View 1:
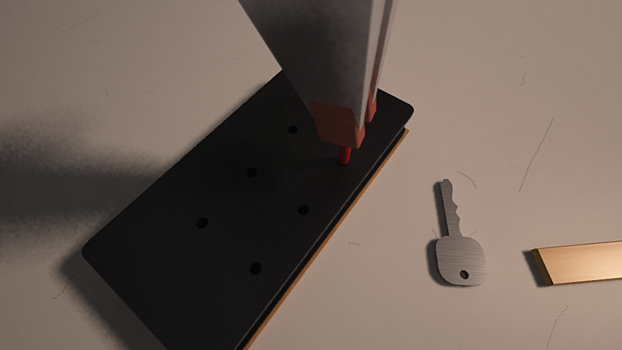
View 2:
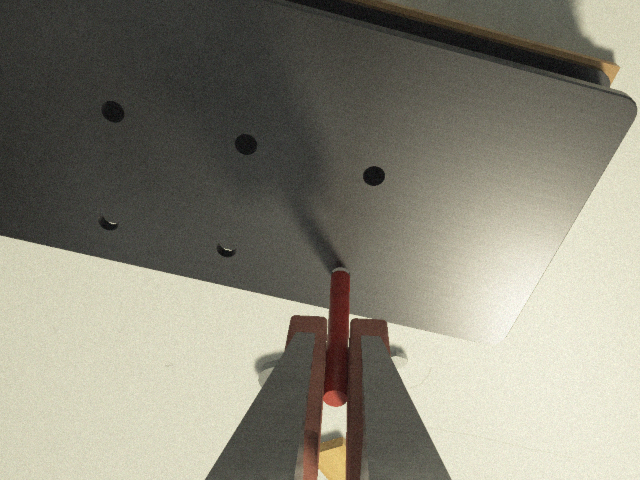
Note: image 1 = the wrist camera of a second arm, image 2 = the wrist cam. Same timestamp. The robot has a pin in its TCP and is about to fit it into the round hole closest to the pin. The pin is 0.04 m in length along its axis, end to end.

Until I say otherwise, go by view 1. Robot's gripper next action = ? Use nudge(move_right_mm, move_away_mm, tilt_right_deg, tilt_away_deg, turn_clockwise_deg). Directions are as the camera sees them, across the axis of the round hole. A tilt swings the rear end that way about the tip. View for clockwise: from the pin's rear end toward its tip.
nudge(0.0, 0.0, 0, 0, 0)
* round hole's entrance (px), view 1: [343, 160]
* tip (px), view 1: [343, 159]
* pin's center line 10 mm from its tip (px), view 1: [345, 147]
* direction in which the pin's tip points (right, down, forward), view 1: [0.01, 0.47, 0.88]
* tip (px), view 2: [340, 277]
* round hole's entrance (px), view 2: [340, 275]
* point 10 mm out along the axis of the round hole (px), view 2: [339, 299]
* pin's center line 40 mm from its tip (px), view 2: [335, 397]
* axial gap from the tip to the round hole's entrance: 1 mm
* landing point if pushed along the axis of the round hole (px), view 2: [340, 275]
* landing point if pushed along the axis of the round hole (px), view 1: [343, 160]

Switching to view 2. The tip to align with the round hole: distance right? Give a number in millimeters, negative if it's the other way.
0

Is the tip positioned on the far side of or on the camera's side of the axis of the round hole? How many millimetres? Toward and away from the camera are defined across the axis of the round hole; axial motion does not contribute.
0 mm
